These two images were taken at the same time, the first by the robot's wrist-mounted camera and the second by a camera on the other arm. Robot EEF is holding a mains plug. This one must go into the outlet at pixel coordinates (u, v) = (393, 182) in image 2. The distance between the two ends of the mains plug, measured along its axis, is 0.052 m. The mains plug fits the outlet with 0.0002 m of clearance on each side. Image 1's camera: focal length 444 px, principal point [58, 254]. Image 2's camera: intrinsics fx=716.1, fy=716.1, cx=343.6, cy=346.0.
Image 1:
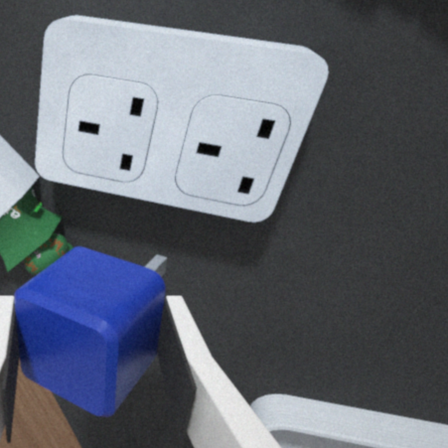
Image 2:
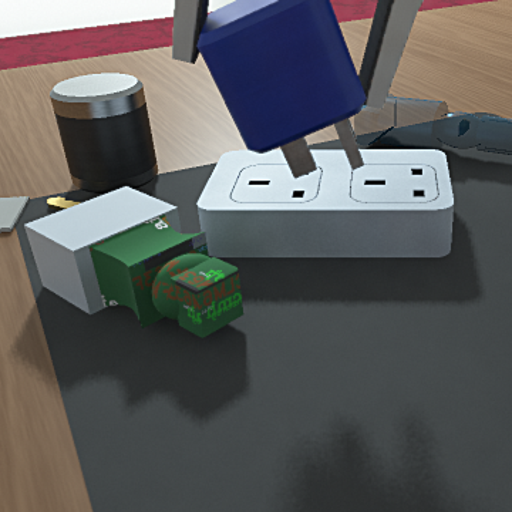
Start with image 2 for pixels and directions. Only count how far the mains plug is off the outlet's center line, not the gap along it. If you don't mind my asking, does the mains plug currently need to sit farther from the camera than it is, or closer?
farther
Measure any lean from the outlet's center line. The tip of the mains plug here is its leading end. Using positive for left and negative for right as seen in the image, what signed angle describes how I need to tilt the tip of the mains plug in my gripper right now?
20.0°
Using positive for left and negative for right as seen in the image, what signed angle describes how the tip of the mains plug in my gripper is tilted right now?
-20.0°
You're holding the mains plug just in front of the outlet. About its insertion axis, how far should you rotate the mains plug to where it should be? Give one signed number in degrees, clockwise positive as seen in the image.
+7.6°
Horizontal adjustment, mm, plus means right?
23.8 mm
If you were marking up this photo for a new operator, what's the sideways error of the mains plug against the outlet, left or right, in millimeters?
Left, 23.8 mm
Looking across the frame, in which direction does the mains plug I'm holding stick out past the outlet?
To the left.
